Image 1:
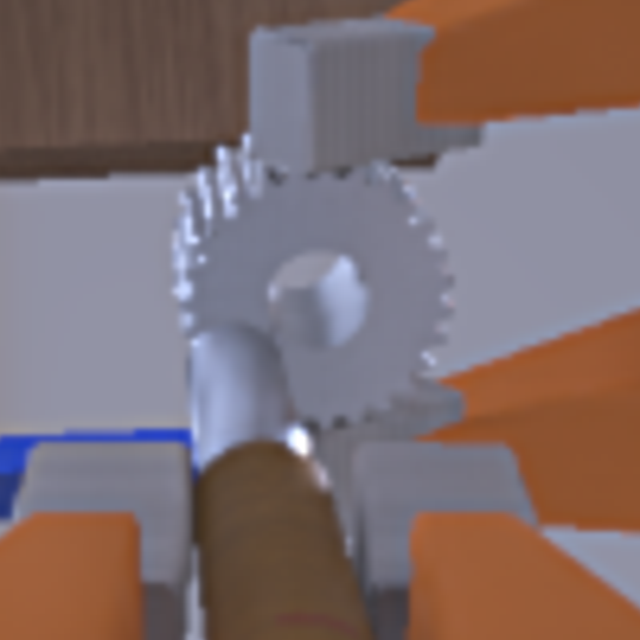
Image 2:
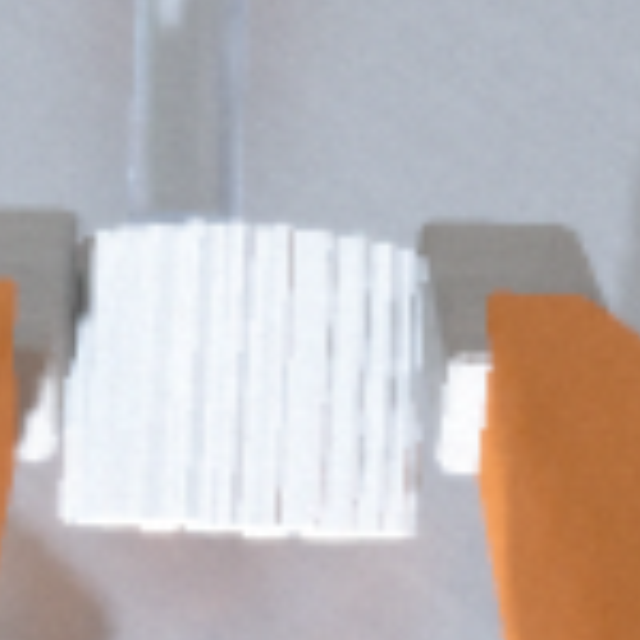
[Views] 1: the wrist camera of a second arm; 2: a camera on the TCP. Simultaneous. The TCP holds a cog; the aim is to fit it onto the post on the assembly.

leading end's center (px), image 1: (318, 300)
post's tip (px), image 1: (234, 369)
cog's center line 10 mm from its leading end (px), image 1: (306, 268)
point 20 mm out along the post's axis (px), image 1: (219, 295)
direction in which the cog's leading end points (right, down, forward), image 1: [0.04, 0.44, -0.90]
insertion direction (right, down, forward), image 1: [0.05, 0.46, -0.89]
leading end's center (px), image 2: (252, 257)
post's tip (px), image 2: (184, 223)
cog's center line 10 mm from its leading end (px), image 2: (244, 405)
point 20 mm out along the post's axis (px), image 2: (173, 503)
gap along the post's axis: 3.6 mm
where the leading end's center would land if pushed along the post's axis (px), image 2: (253, 204)
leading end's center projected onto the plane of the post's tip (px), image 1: (323, 314)
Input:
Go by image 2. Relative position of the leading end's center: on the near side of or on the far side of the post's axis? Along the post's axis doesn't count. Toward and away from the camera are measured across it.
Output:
near side
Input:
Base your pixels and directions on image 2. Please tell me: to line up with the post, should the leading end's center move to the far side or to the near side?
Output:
far side
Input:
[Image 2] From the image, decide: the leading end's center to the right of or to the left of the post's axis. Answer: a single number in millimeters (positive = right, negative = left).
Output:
+4.8
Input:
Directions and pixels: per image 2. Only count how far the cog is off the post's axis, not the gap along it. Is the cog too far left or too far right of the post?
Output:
right
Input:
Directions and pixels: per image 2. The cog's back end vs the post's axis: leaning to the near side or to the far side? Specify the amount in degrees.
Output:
near side, 0.1°
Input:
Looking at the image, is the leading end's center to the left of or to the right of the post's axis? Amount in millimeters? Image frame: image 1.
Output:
right, 8.3 mm
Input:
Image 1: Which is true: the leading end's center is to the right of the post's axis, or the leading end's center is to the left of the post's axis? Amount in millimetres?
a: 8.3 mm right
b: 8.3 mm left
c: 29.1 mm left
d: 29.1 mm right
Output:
a
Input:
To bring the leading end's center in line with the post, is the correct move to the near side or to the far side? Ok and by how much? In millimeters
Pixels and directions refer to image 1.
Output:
far side, 2.6 mm
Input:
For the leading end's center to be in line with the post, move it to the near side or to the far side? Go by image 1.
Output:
far side
